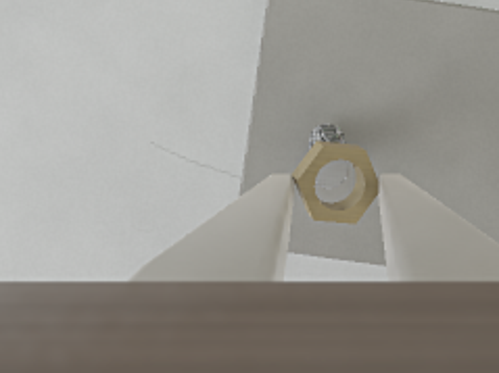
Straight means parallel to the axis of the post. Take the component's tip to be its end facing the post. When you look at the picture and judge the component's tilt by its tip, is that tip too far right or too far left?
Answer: The tip is too far left.
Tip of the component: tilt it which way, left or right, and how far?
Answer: 10° to the right
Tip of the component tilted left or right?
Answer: Left
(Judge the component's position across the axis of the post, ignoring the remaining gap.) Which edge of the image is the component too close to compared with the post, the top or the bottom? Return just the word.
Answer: top
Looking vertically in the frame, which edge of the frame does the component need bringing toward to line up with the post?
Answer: The bottom edge
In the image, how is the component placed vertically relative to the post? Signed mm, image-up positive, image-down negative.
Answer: +1 mm
